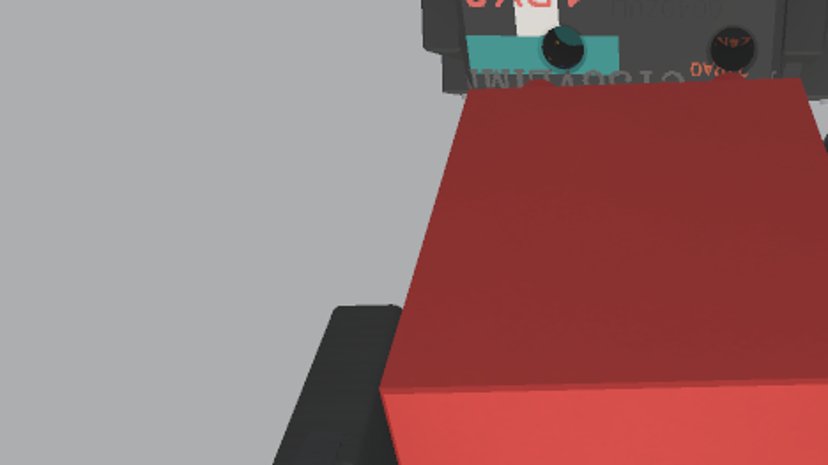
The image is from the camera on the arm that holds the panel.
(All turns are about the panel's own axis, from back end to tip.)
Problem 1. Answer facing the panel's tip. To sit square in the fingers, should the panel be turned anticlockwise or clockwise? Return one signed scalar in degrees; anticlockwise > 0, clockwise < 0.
0
